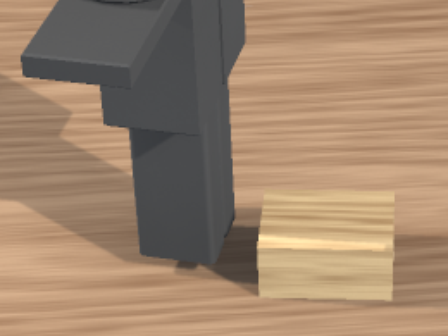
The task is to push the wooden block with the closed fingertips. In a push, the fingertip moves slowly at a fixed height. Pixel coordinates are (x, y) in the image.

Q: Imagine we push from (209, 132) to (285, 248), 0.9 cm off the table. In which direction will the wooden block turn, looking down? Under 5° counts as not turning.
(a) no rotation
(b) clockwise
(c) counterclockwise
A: c
